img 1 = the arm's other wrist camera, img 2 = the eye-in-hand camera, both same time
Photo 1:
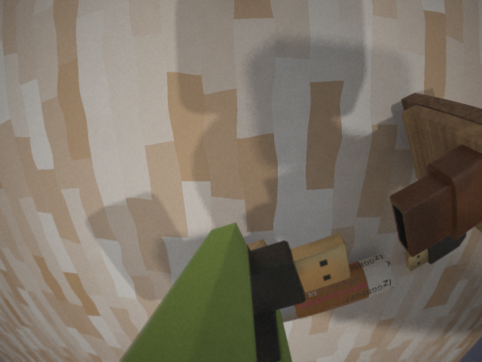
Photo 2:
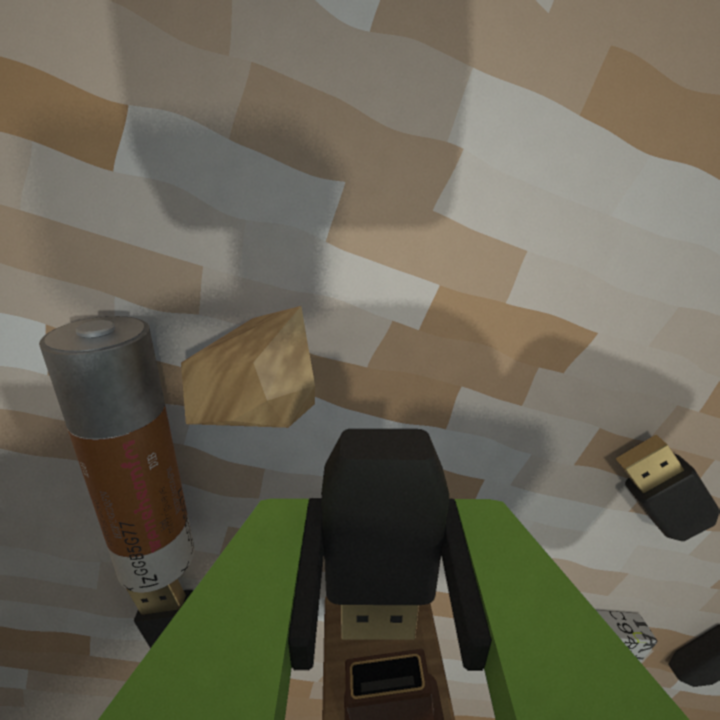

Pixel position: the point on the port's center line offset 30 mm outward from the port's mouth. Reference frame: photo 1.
(287, 281)

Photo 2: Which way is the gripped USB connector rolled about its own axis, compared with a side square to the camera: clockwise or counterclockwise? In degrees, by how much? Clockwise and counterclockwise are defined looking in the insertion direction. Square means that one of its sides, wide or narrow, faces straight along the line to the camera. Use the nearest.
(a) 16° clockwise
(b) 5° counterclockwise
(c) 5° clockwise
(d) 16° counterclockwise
b

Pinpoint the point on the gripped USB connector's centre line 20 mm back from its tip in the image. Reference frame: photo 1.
(265, 281)

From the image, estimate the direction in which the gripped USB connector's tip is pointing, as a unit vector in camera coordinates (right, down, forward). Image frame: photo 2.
[-0.01, 0.90, 0.44]

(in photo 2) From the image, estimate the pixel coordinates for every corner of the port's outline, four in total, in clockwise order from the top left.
(351, 665), (418, 655), (423, 687), (353, 697)

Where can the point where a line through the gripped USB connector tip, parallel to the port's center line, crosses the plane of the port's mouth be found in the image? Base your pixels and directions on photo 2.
(386, 674)

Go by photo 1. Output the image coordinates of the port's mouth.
(401, 228)

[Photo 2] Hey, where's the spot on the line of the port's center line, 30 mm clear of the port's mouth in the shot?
(367, 568)

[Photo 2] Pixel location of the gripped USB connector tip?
(377, 626)

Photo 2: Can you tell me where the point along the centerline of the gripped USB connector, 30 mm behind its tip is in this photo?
(383, 492)

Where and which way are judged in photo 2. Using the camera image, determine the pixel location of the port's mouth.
(386, 675)

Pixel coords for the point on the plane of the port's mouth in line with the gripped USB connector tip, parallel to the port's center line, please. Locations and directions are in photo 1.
(400, 227)

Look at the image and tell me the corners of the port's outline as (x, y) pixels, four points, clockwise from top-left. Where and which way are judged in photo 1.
(392, 202), (402, 213), (408, 252), (399, 240)

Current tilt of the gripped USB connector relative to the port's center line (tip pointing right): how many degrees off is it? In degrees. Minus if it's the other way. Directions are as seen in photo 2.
-8

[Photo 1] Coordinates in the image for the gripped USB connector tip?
(345, 255)

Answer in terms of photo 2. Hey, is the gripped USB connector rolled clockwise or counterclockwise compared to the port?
clockwise

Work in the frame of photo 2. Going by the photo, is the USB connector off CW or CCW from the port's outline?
It's off 3° CW.
